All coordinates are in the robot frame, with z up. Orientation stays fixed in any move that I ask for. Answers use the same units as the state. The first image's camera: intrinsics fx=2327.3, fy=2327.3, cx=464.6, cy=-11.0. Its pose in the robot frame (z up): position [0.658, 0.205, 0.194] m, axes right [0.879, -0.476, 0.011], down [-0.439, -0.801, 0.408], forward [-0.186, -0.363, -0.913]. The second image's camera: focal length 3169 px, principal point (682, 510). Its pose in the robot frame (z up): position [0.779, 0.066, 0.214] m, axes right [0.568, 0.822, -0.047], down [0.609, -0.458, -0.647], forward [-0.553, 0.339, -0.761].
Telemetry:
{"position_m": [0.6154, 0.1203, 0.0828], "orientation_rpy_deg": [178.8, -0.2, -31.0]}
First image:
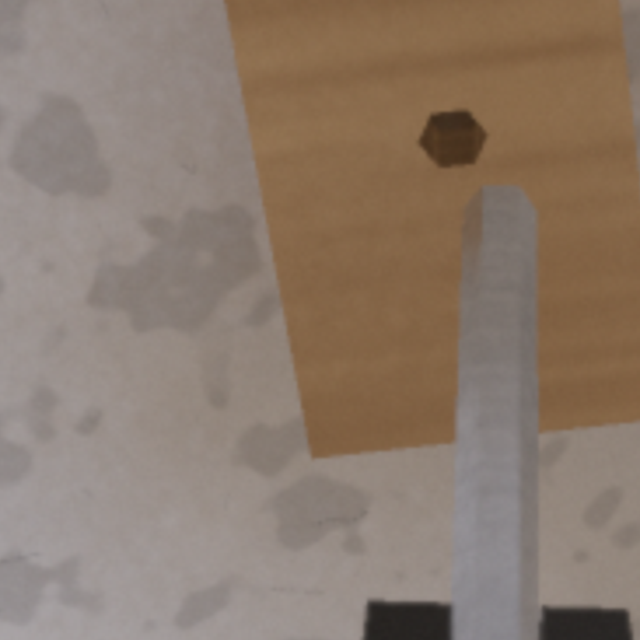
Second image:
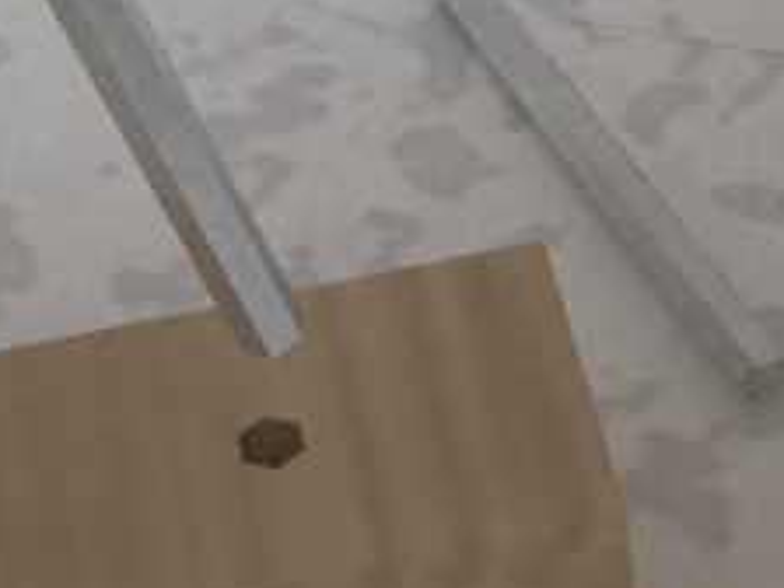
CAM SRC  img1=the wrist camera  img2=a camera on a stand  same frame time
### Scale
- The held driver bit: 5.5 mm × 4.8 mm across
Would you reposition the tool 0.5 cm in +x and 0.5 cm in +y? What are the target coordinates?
[0.6204, 0.1253, 0.0828]
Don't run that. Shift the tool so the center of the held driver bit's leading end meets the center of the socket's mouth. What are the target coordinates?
[0.6112, 0.1198, 0.0672]
